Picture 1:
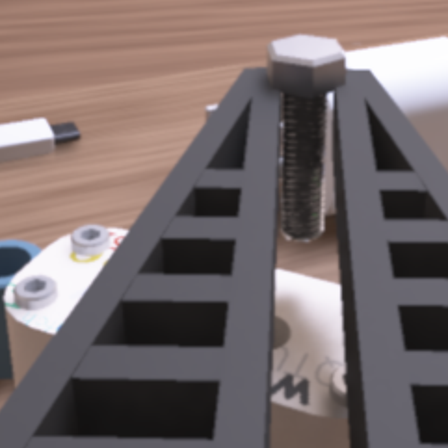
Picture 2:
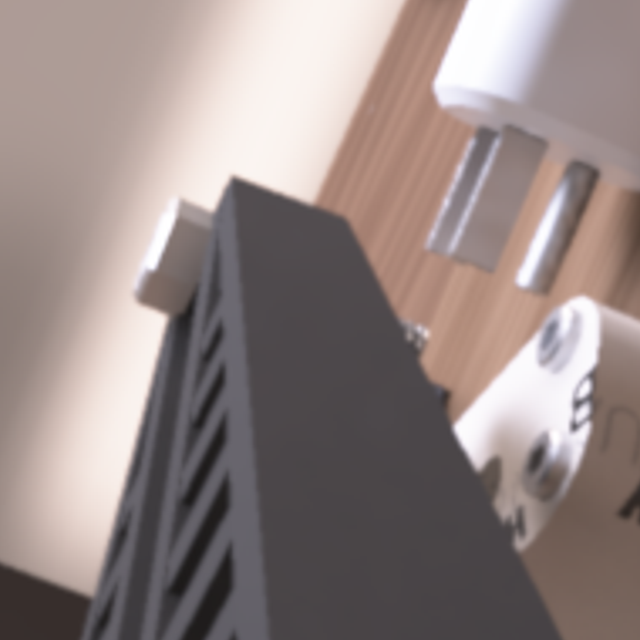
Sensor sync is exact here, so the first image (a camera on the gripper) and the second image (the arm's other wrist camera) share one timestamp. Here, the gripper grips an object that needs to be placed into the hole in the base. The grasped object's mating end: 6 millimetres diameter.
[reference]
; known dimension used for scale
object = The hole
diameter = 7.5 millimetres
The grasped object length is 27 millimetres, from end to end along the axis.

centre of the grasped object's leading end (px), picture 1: x=301, y=231
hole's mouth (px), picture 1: x=262, y=331
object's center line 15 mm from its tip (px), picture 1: x=304, y=132
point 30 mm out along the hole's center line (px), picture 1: x=267, y=127
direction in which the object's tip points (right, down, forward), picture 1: [-0.01, 0.92, 0.39]
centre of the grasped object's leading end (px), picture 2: x=415, y=356
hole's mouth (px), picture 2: x=482, y=493
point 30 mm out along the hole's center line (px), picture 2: x=179, y=371
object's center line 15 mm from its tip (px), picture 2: x=270, y=296
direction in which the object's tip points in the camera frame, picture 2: [0.92, 0.38, 0.12]
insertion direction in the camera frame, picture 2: [0.91, 0.38, 0.16]
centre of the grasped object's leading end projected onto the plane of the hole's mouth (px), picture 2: x=499, y=391
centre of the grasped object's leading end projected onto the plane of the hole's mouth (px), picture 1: x=299, y=284

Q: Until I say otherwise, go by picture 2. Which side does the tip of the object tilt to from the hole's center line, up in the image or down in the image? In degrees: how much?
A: 0.0°

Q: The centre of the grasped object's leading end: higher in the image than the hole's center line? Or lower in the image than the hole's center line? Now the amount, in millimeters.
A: 9.4 mm higher

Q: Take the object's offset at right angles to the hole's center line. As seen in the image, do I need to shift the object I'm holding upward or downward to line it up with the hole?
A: downward

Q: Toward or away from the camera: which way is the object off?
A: Away from the camera

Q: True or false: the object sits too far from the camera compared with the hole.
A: True

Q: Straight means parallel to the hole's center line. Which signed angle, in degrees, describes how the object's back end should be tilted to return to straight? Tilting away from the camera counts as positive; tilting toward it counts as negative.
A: -2.0°

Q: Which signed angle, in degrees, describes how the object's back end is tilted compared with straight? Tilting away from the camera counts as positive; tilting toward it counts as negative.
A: +2.0°
